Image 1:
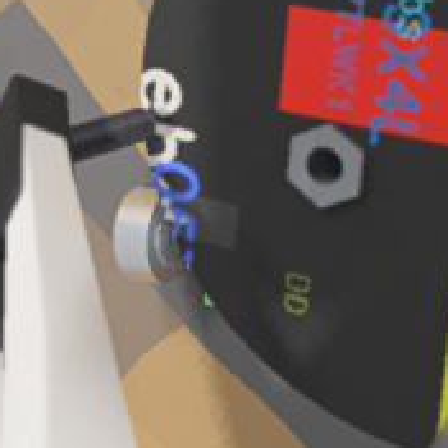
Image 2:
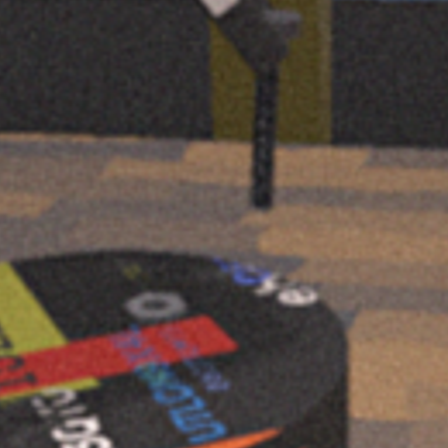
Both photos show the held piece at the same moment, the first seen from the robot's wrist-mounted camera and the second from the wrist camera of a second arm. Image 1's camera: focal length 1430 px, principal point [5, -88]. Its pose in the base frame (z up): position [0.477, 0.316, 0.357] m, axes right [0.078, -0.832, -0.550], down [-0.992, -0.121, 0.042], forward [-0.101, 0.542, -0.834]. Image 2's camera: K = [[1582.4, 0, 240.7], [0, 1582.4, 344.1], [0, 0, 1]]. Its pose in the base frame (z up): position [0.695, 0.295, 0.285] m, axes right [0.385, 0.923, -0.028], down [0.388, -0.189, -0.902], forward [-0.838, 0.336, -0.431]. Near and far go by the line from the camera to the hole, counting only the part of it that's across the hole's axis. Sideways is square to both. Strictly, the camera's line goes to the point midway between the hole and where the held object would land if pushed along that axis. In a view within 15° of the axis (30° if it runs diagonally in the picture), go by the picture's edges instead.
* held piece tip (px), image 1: [143, 123]
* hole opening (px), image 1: [324, 166]
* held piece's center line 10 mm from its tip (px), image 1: [104, 135]
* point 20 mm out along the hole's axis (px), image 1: [270, 194]
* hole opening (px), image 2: [155, 305]
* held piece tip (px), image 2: [260, 209]
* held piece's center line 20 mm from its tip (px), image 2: [265, 108]
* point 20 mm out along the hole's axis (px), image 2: [150, 210]
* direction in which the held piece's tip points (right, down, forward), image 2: [-0.04, 0.92, 0.39]
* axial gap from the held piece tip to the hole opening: 18.4 mm
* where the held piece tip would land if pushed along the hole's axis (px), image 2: [262, 295]
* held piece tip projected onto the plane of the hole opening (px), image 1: [198, 103]

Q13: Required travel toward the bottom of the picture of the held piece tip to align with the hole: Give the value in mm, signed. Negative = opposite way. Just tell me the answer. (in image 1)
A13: 15.7

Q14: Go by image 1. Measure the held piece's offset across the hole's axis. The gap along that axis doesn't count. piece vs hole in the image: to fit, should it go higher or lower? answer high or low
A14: low

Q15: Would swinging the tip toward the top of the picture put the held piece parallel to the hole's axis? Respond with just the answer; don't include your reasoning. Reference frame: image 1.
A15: yes

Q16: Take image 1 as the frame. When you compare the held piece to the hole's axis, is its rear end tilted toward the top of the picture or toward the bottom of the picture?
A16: up

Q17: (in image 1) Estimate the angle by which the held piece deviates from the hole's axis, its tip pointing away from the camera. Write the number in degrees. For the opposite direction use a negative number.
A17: -4.1

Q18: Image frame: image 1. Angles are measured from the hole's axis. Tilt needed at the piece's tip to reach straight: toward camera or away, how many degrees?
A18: Away, 4.1°

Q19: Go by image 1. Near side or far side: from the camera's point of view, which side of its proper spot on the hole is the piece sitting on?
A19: Far side

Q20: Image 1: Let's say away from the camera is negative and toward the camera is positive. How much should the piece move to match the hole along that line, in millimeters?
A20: +14.8 mm
